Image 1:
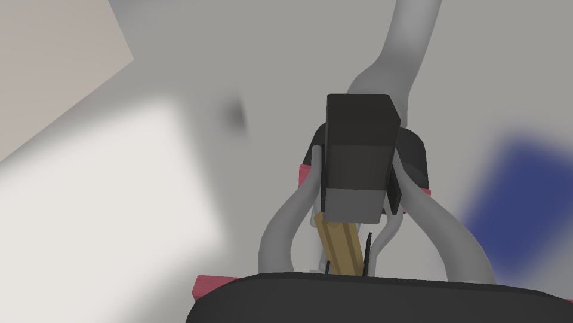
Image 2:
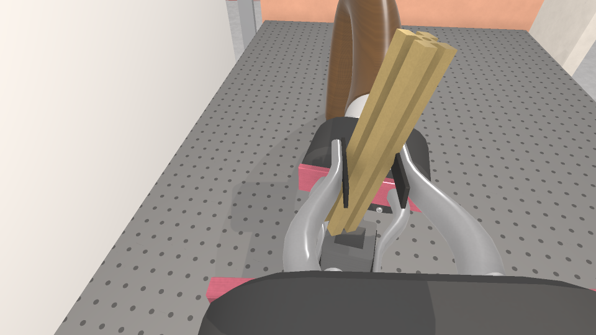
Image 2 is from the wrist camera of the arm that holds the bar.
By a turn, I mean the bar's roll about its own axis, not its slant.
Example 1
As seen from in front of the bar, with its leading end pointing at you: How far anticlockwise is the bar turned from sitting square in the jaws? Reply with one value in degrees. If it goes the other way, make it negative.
-28
